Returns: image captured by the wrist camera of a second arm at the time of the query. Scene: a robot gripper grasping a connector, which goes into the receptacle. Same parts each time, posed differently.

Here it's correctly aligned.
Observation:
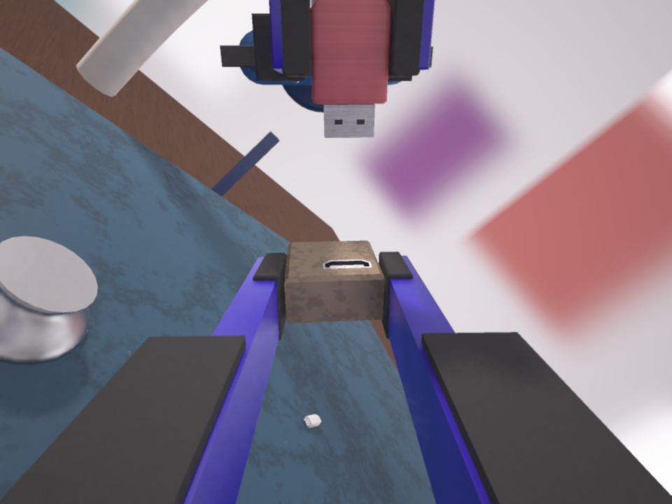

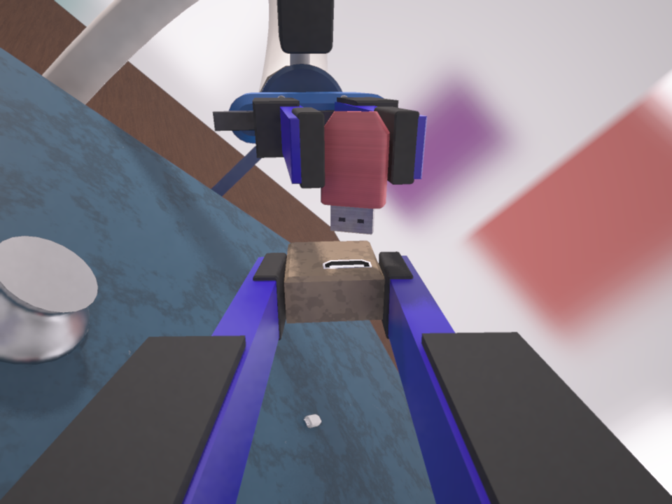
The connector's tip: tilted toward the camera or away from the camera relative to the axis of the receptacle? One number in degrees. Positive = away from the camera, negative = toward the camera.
-3
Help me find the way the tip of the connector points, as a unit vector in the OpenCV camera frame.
[-0.01, 0.94, 0.35]

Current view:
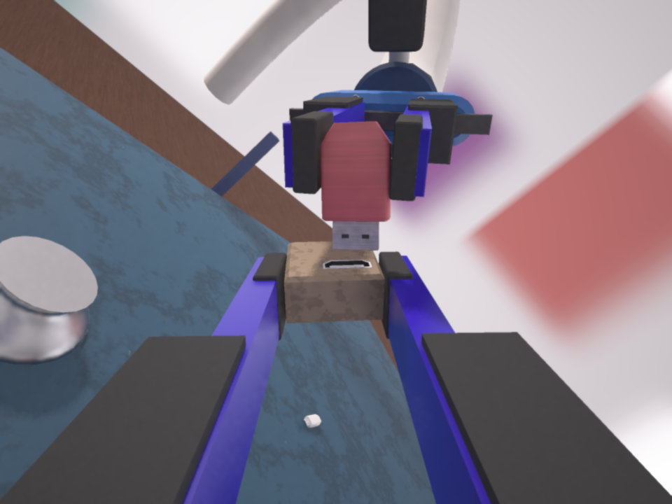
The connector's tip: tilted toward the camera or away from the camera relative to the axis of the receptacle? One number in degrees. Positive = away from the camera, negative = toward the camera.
-11
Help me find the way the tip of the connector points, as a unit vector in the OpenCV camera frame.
[0.02, 0.98, 0.22]

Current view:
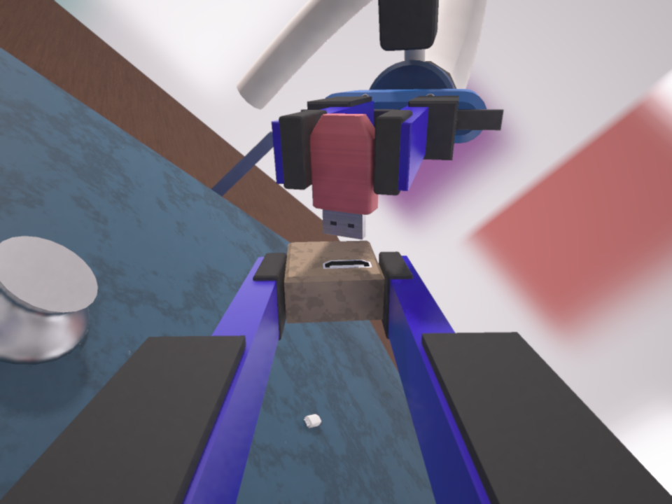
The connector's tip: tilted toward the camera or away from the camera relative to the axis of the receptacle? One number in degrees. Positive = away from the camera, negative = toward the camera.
1
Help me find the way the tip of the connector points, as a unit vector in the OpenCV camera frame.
[0.02, 0.91, 0.41]

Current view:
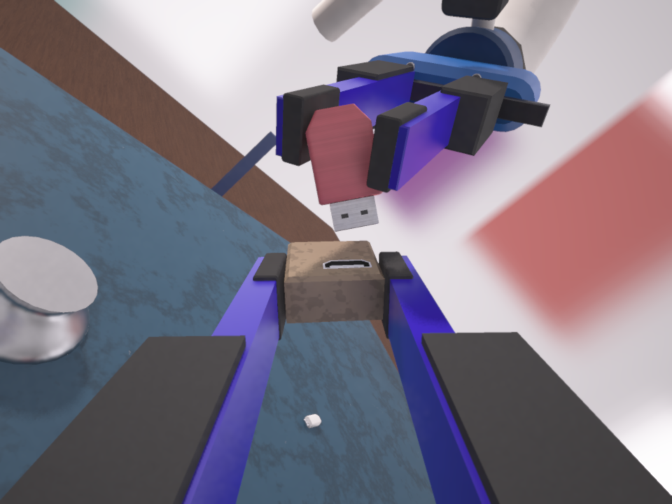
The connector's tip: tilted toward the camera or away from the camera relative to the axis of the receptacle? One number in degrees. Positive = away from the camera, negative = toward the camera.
-18
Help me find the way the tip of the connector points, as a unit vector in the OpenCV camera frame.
[0.19, 0.98, 0.08]

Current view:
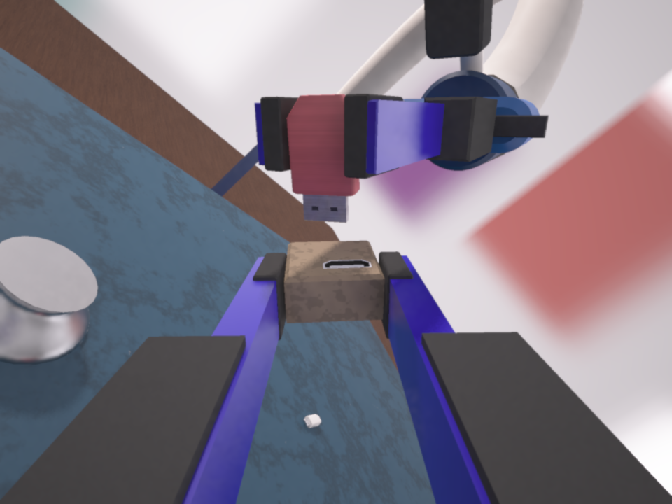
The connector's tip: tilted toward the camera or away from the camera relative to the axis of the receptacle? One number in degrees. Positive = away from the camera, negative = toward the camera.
0
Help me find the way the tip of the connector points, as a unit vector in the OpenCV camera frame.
[0.03, 0.92, 0.40]

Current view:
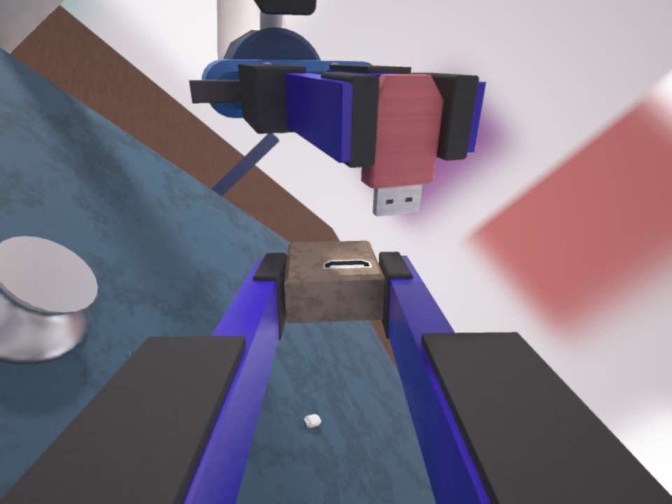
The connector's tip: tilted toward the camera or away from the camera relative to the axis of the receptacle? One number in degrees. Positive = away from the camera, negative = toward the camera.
3
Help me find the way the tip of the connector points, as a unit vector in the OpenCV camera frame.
[-0.01, 0.89, 0.45]

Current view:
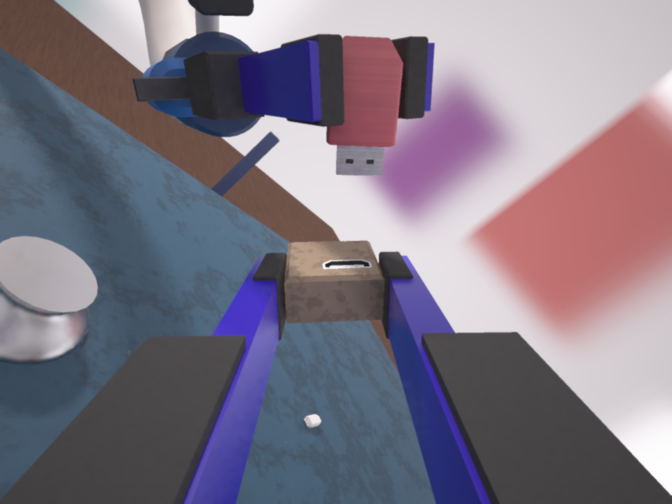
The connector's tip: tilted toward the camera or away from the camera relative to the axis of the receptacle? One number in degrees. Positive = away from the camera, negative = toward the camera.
0
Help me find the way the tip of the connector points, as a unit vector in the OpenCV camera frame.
[-0.04, 0.92, 0.39]
